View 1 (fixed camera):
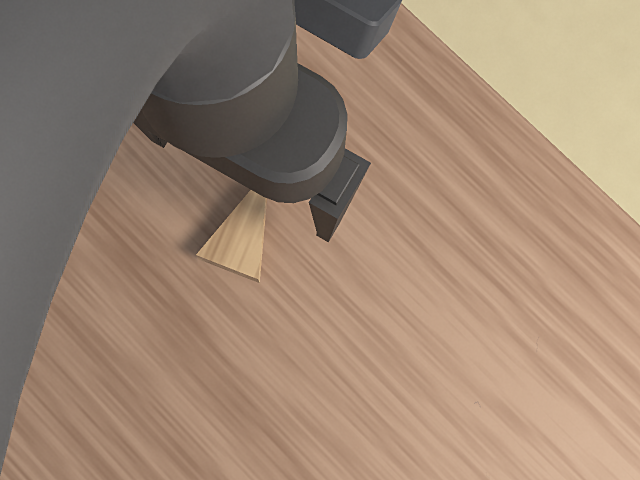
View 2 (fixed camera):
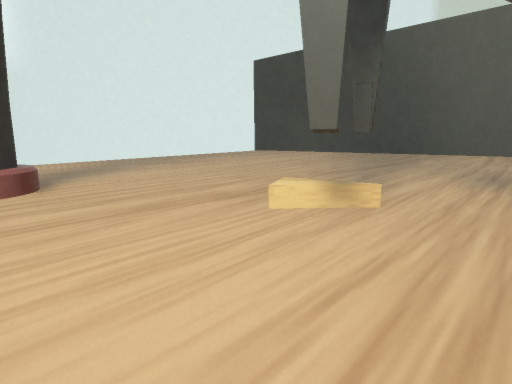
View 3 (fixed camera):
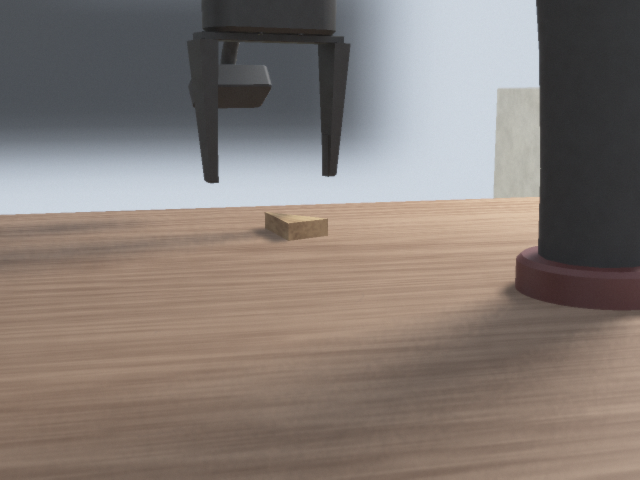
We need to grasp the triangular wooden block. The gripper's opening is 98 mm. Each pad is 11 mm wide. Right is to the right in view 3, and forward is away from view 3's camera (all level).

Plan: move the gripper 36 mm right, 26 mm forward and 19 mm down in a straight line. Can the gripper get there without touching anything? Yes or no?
Yes
